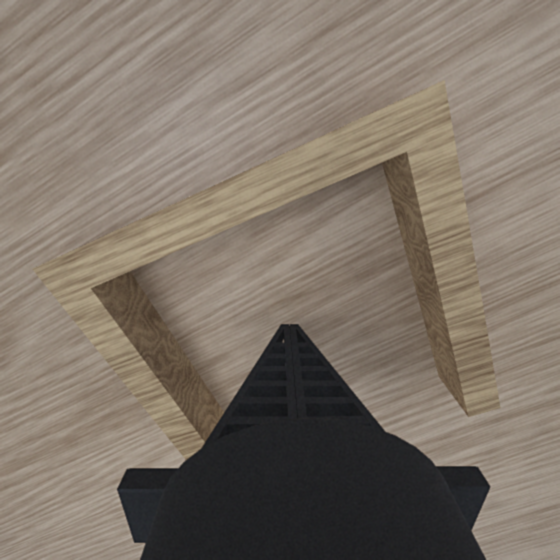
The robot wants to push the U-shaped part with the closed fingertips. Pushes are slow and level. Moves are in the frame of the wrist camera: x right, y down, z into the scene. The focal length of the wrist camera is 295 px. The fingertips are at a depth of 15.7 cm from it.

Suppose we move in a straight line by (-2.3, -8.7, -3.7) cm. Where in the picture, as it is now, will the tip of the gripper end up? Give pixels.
(236, 131)

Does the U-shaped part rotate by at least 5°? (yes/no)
no

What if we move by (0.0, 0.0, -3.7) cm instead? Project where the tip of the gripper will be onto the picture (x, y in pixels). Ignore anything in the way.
(292, 344)

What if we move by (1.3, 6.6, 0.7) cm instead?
(312, 446)
